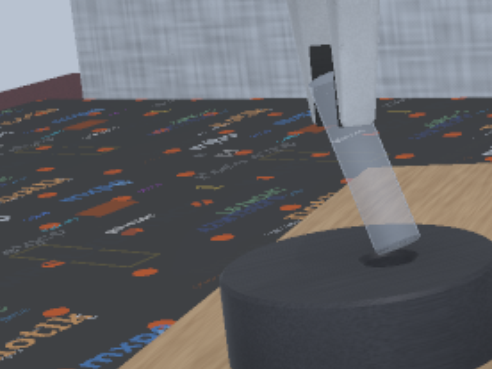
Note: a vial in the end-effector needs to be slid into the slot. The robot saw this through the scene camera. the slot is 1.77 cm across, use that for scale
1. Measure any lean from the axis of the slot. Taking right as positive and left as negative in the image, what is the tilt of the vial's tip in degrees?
16°
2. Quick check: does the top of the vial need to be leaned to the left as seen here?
No.
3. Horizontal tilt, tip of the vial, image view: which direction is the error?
Right
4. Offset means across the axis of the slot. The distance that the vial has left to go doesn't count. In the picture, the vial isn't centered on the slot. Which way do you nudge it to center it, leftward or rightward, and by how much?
Leftward, 4 mm
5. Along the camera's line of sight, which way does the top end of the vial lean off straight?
Away from the camera
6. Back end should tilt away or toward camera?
toward
